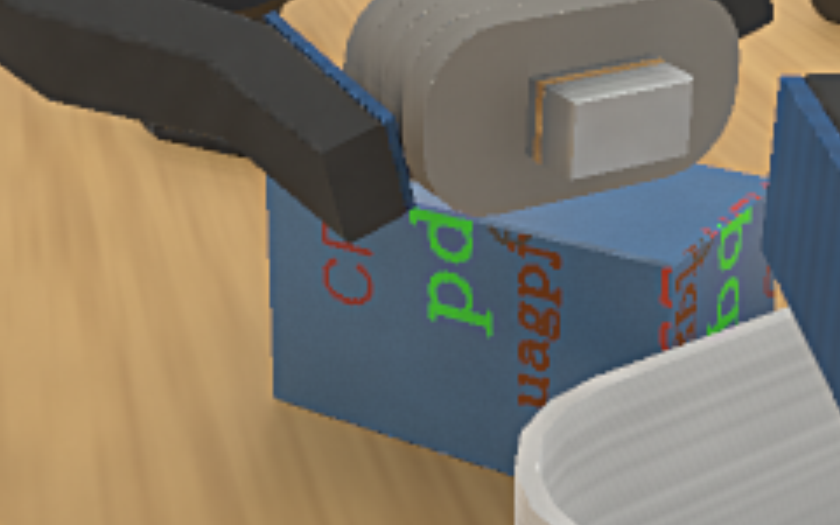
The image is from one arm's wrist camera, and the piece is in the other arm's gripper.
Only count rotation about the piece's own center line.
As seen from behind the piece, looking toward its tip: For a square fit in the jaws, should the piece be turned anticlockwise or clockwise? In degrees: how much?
clockwise, 17°

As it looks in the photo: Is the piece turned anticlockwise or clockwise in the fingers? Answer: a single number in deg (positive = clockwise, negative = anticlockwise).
17

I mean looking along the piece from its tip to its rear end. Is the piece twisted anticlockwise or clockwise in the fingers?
clockwise

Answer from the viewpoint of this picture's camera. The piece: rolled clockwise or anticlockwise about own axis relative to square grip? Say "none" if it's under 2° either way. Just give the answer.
clockwise
